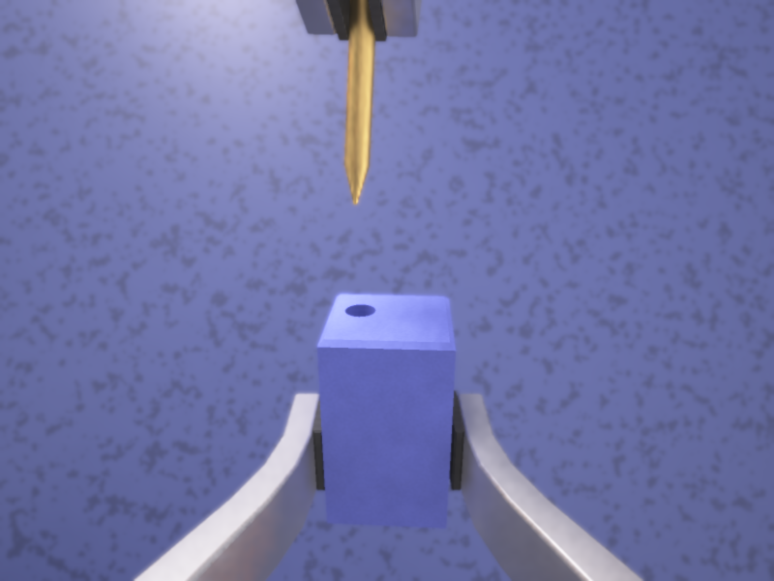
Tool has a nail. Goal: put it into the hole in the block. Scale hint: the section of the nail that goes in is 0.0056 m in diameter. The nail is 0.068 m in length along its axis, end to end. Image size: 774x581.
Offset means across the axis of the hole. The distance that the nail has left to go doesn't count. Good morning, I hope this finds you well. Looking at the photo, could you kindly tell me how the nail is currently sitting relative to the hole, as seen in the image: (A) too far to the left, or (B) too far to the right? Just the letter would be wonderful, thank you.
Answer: A
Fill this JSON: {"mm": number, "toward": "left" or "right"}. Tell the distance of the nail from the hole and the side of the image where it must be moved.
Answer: {"mm": 1, "toward": "right"}
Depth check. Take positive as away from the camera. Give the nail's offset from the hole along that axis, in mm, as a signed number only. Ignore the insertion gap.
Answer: +1
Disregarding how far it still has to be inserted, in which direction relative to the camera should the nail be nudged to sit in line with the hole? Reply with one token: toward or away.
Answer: toward
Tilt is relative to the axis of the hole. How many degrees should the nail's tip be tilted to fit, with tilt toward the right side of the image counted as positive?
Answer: 3.8°
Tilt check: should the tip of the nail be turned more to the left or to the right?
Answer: right
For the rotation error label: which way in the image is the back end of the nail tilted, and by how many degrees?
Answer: Right, 3.8°
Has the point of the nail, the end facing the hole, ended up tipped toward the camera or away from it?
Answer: Toward the camera
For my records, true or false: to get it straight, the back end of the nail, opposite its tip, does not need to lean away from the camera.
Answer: True
